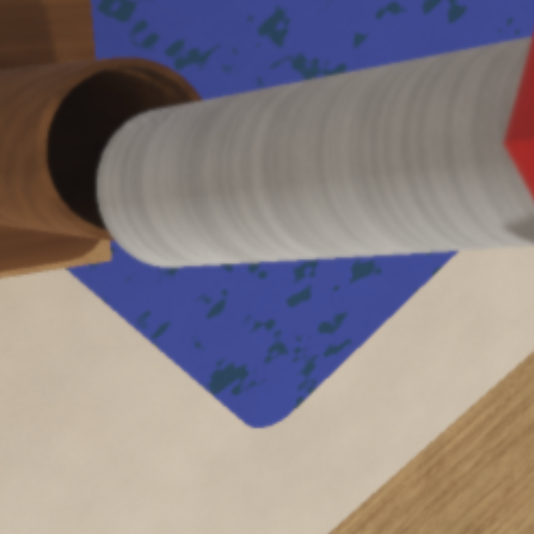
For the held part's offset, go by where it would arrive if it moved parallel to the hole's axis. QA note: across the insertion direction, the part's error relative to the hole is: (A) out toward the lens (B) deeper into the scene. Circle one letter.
B
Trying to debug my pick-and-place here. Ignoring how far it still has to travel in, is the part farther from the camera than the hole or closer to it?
Farther
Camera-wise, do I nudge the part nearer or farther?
nearer
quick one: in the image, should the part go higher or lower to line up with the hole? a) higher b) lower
a
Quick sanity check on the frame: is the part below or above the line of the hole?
Below
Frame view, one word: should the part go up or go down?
up
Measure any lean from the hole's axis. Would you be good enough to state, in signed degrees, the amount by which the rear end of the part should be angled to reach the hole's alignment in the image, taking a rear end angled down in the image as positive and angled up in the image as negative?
+6°
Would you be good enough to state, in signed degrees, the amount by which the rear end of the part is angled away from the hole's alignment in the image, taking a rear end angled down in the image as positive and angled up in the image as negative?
-6°
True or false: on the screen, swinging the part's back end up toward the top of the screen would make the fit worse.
True
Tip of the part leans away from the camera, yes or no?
No
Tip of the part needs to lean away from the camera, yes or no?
Yes
